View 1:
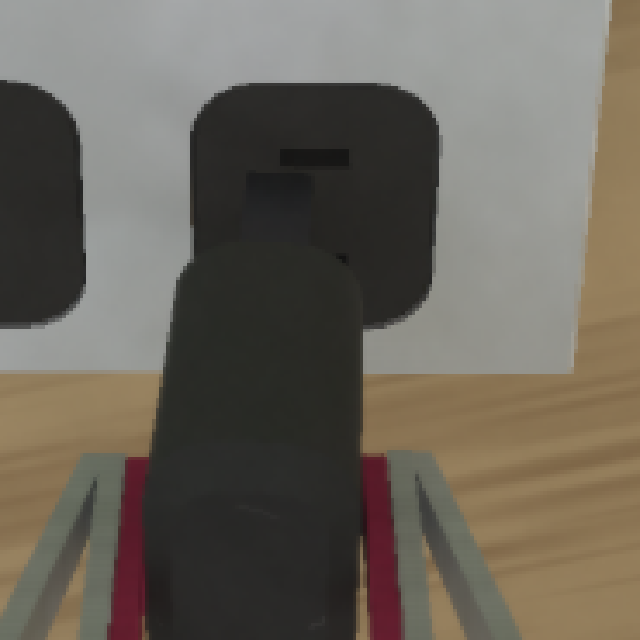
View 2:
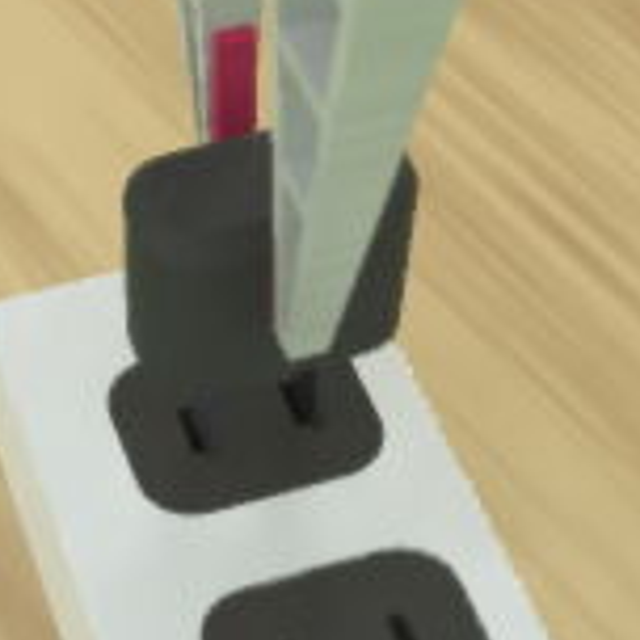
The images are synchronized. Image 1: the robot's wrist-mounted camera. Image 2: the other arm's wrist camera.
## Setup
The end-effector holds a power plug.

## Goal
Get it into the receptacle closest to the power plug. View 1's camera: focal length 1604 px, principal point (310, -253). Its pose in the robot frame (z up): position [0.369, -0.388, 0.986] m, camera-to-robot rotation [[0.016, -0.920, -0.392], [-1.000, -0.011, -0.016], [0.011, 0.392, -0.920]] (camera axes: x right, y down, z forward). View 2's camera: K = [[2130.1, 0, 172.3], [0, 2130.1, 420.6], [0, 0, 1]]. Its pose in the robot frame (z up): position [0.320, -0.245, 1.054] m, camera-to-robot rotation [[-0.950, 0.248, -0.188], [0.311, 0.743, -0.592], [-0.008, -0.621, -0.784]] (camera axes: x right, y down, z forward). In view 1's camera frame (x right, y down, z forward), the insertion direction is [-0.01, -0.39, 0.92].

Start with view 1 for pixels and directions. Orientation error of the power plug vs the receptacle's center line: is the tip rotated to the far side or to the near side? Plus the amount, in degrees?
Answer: 0 degrees
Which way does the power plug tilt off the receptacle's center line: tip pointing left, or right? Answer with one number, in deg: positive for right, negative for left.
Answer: 3
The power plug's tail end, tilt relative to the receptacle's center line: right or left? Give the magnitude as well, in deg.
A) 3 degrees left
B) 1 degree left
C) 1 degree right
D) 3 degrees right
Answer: A
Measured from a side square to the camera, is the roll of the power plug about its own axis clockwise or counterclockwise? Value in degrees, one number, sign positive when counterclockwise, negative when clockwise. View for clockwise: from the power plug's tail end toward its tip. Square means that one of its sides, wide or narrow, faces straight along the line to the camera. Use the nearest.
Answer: 3
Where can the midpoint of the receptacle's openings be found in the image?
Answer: (314, 211)
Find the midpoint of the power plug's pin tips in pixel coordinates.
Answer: (279, 230)
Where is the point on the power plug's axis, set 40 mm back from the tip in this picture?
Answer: (251, 588)
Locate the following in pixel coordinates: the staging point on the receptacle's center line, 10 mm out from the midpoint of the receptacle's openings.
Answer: (315, 281)
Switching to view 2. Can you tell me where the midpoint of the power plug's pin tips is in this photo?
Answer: (257, 424)
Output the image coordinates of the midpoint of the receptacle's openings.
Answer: (244, 416)
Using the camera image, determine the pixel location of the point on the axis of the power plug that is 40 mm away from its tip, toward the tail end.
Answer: (271, 191)
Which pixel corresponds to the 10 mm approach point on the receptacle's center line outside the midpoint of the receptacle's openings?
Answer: (246, 361)
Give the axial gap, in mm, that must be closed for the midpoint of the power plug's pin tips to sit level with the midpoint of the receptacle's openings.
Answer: 2.4 mm
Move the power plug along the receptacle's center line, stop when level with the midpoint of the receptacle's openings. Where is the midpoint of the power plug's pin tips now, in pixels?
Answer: (257, 437)
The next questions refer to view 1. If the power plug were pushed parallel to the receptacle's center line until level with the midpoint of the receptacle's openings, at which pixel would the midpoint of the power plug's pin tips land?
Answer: (279, 213)
